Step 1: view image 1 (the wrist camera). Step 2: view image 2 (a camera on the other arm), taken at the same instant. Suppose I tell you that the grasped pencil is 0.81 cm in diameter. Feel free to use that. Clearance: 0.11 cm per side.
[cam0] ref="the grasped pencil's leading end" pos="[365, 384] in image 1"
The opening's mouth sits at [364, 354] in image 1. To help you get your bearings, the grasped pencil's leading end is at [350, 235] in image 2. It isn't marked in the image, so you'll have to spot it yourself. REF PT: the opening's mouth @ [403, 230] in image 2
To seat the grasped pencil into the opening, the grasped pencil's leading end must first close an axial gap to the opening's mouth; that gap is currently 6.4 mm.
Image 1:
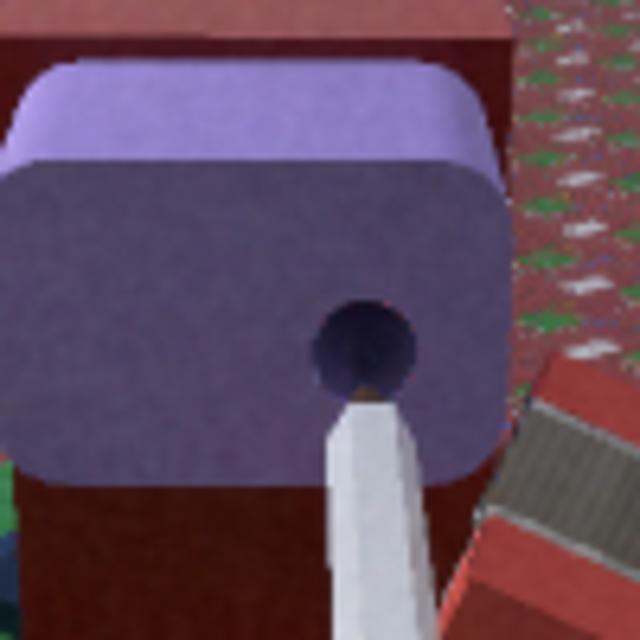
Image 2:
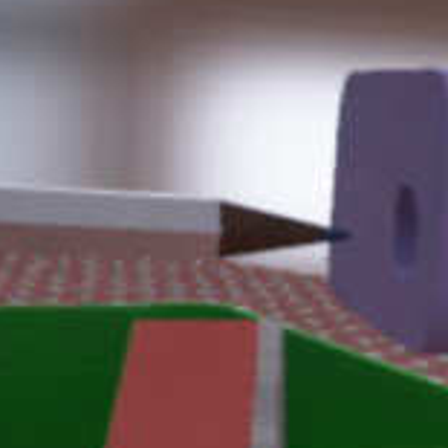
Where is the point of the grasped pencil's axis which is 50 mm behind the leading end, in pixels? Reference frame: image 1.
[382, 585]
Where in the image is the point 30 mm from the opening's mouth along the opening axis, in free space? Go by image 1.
[372, 460]
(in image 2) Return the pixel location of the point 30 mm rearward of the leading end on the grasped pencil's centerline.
[89, 222]
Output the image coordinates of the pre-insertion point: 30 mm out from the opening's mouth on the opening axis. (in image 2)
[148, 217]
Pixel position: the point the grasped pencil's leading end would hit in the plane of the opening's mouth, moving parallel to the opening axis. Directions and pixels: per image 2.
[403, 238]
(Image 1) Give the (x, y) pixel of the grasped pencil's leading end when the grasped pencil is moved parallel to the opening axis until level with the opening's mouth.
[364, 363]
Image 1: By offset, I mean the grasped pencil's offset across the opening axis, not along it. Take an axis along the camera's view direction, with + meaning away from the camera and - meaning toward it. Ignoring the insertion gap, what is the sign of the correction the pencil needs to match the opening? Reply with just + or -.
-
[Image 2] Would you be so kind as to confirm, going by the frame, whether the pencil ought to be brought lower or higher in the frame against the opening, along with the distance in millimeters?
Higher, 0.9 mm
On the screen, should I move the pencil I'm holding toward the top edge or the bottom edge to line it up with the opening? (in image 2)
top
